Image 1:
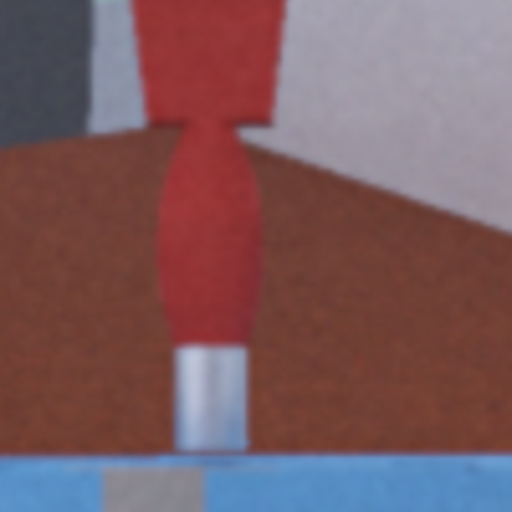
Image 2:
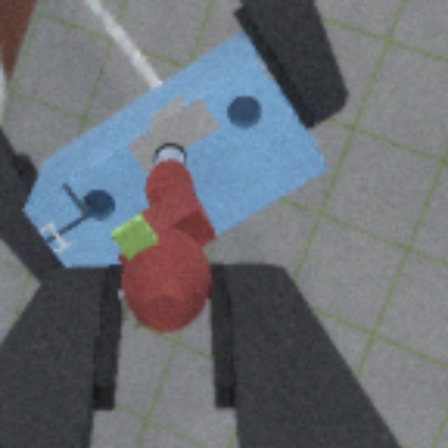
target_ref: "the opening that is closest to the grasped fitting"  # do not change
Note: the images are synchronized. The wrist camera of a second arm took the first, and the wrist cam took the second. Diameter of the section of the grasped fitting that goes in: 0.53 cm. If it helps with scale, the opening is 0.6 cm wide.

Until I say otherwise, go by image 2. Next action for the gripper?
It's lined up and straight, so push it straight in.
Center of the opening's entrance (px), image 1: (212, 464)
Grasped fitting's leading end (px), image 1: (211, 449)
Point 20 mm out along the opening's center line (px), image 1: (211, 195)
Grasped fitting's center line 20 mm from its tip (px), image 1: (210, 180)
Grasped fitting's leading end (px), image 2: (170, 161)
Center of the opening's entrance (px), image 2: (170, 159)
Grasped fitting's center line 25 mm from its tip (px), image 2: (168, 208)
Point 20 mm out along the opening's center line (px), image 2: (168, 195)
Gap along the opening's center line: 1.1 mm
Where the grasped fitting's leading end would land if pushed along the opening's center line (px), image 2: (170, 159)
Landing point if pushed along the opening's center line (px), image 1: (211, 464)
